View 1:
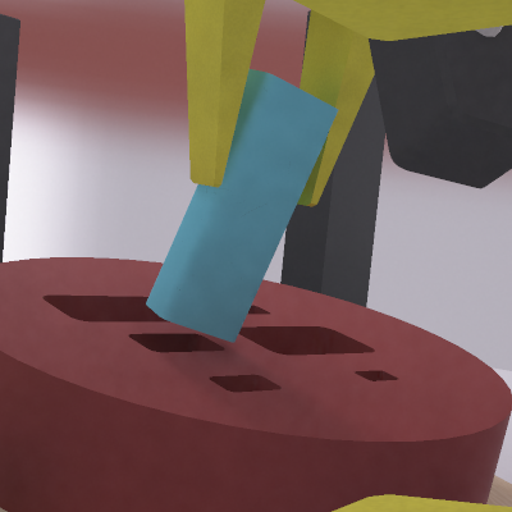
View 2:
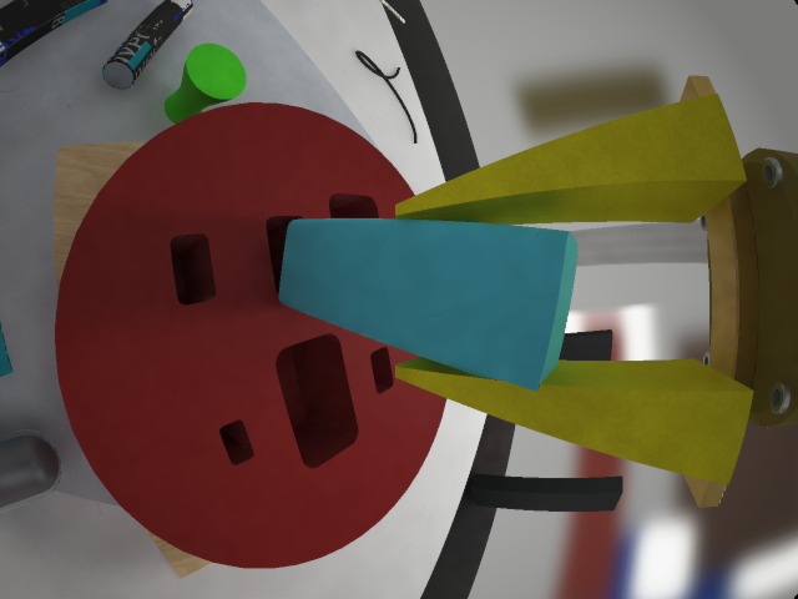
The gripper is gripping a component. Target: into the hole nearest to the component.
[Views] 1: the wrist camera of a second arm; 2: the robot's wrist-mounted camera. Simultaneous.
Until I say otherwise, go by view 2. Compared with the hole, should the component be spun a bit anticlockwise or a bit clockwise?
anticlockwise

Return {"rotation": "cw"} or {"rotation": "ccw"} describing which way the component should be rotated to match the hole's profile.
{"rotation": "ccw"}

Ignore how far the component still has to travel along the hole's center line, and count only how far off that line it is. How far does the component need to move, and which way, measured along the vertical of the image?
4.0 mm toward the top

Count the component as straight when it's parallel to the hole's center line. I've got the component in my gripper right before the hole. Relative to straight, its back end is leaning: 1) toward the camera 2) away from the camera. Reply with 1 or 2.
1

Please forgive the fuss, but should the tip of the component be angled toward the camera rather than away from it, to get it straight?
Yes

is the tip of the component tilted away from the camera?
yes

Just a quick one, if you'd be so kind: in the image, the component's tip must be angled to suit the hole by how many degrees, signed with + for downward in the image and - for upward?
+13°

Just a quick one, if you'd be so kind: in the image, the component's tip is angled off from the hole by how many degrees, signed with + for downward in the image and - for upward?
-13°
